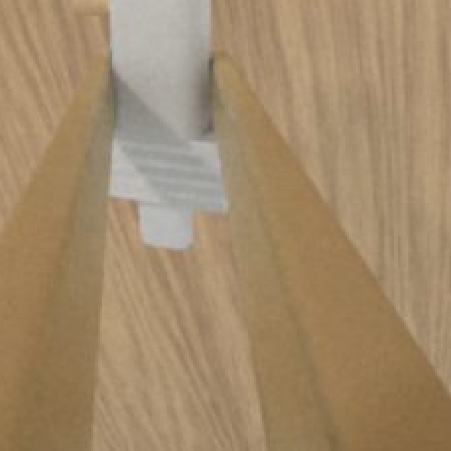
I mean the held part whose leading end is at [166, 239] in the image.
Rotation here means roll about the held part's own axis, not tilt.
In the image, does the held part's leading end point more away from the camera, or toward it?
away
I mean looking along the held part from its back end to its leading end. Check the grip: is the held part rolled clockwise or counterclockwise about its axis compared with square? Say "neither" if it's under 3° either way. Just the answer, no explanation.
clockwise
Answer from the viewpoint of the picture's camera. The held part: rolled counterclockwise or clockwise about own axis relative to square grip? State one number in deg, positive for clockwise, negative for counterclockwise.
18.8
